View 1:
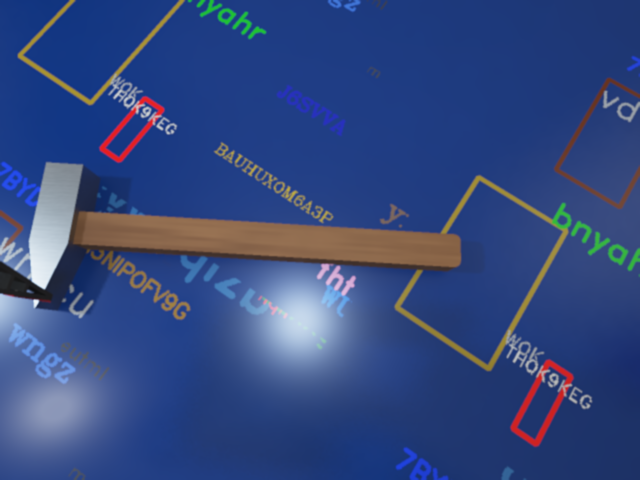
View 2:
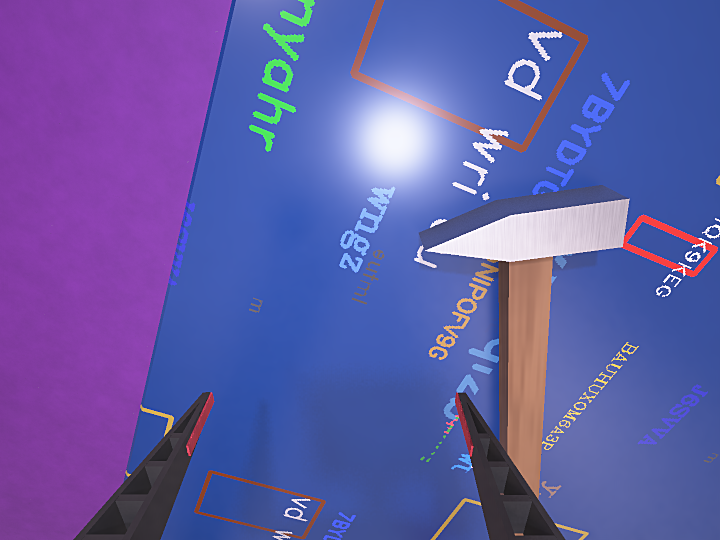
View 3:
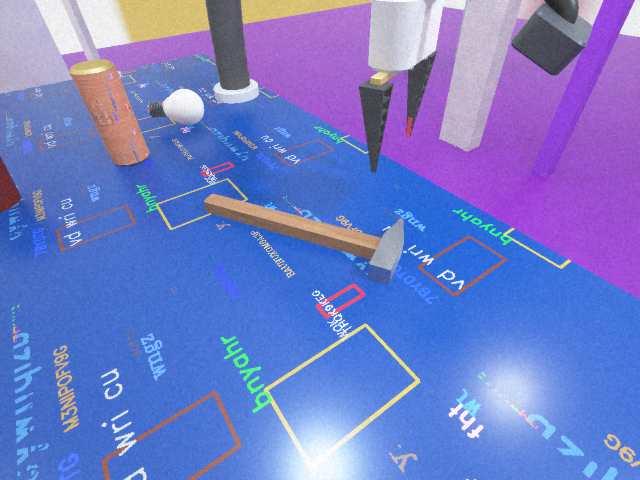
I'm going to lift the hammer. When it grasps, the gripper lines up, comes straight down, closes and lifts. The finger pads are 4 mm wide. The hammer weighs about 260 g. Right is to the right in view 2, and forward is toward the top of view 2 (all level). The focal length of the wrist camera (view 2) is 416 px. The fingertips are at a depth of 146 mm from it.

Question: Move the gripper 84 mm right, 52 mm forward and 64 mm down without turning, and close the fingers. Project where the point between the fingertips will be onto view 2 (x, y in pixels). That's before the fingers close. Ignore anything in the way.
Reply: (535, 199)

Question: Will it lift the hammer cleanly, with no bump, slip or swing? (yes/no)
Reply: no
